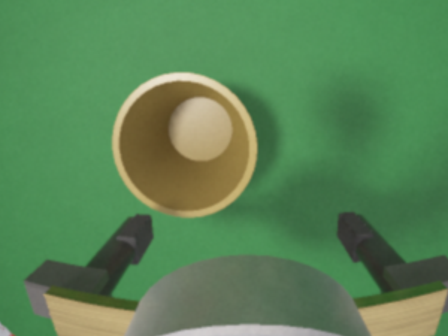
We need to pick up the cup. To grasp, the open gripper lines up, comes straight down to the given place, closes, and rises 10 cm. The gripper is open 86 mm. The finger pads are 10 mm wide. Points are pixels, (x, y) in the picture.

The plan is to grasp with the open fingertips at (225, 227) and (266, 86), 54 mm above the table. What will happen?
It slips out as the fingers close.
